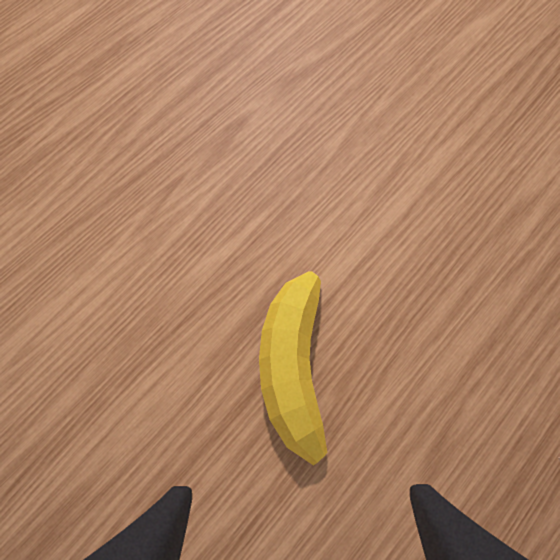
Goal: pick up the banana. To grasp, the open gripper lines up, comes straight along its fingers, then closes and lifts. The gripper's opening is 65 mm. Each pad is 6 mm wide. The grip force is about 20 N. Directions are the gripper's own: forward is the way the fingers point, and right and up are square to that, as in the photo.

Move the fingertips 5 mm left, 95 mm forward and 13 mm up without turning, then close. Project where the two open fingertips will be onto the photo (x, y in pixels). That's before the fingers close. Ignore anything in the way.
(222, 334) and (352, 331)

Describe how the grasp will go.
The fingers miss it, and close on air.

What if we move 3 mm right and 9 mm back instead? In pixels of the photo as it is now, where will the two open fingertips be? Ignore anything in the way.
(196, 517) and (429, 516)
